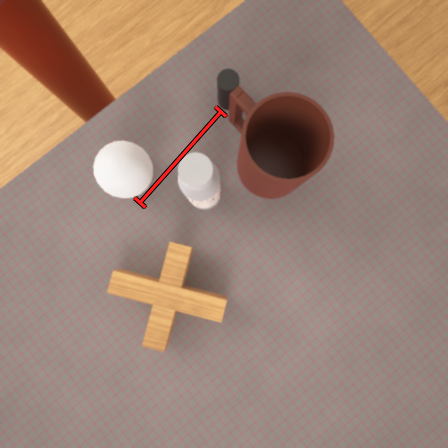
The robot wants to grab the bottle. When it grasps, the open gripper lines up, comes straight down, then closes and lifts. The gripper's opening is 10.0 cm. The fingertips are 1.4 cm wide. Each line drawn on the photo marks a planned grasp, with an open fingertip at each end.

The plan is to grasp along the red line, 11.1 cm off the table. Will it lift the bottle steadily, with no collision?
No
